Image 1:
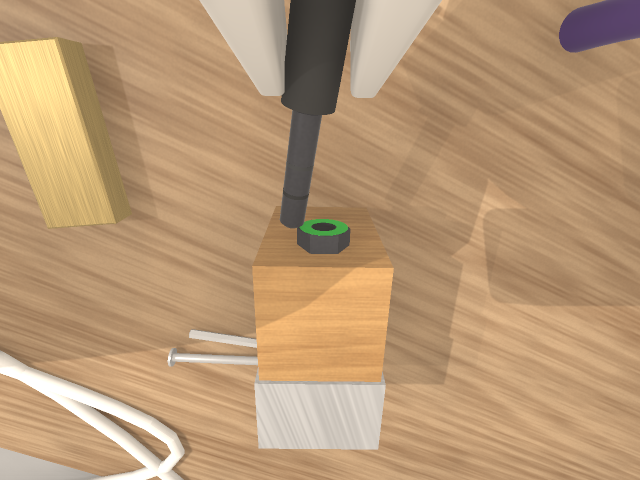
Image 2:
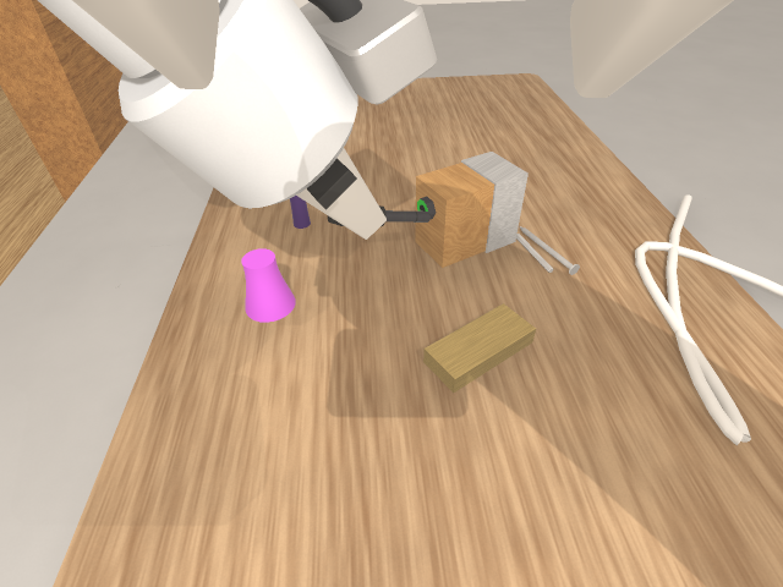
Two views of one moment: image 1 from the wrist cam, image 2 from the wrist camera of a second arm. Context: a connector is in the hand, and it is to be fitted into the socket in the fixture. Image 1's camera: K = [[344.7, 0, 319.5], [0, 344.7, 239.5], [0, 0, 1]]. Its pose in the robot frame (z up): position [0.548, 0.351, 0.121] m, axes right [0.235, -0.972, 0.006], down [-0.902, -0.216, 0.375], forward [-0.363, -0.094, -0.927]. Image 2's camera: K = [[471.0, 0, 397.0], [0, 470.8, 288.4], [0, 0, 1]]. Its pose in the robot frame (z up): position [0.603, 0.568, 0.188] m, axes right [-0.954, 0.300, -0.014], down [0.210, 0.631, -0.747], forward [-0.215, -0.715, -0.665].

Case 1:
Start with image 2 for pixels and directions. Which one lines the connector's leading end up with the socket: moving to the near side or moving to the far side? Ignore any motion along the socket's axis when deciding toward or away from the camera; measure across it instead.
far side
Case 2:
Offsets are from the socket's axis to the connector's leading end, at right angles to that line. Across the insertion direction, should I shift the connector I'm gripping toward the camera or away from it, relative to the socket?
I should shift it away from the camera.
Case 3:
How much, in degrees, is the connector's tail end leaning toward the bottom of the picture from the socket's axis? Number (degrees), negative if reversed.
-16.9
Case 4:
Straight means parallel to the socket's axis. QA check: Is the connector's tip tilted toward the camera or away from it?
The tip is tilted 2.5° away from the camera.
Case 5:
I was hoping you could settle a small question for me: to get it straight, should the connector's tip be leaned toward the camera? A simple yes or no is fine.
Yes
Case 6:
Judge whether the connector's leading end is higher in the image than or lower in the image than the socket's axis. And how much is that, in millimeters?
5.0 mm lower
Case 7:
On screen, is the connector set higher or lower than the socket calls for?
lower
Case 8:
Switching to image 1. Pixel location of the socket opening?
(323, 226)
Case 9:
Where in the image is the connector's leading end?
(291, 223)
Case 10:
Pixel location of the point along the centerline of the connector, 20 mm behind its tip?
(301, 150)
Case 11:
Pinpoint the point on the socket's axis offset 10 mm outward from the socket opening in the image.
(324, 189)
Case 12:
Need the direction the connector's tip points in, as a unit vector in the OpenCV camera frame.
[-0.16, 0.79, 0.59]
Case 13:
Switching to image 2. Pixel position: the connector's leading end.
(429, 216)
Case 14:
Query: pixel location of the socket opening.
(422, 209)
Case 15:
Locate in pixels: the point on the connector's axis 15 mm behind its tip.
(406, 216)
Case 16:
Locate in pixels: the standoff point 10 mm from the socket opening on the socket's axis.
(408, 214)
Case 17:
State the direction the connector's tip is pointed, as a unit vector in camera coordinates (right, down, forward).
[0.90, -0.05, 0.42]
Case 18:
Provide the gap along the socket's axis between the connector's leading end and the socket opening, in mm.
0.8
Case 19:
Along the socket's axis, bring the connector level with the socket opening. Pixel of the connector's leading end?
(430, 216)
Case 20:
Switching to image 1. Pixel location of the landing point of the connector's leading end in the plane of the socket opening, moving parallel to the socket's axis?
(291, 226)
